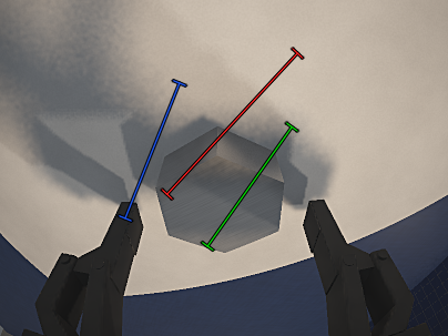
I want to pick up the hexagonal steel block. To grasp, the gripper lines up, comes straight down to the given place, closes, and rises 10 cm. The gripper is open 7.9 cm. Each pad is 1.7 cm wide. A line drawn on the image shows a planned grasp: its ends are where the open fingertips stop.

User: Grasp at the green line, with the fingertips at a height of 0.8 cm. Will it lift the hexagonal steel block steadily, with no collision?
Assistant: Yes
